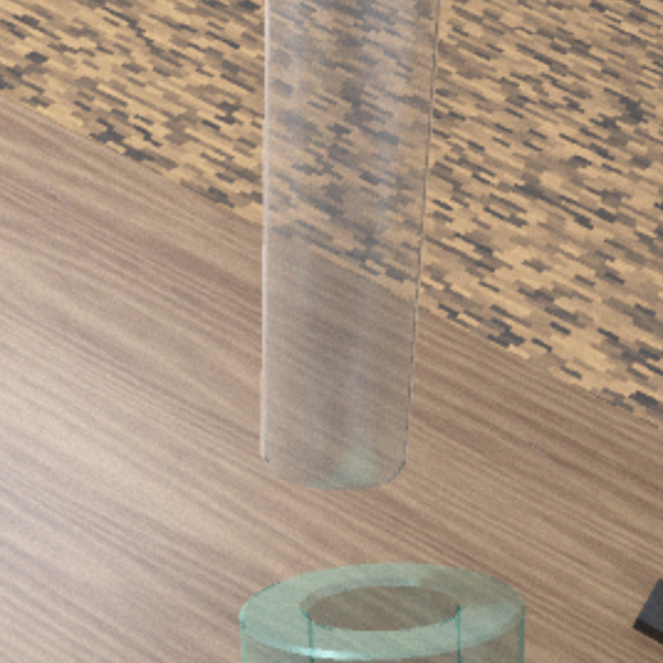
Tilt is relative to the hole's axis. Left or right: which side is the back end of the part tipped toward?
Right
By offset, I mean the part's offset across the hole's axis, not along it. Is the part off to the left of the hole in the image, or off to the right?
It's off to the left.
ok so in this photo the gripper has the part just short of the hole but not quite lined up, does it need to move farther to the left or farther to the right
farther to the right
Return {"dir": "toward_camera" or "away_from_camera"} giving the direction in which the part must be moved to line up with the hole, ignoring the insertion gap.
{"dir": "toward_camera"}
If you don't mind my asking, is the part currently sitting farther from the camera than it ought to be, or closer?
farther
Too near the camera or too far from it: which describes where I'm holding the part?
Too far from it.
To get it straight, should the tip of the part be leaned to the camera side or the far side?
Lean it 9° to the camera side.
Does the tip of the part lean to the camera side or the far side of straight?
It leans to the far side, by 9°.
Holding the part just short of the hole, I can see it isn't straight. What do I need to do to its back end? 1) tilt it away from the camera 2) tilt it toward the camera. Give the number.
1
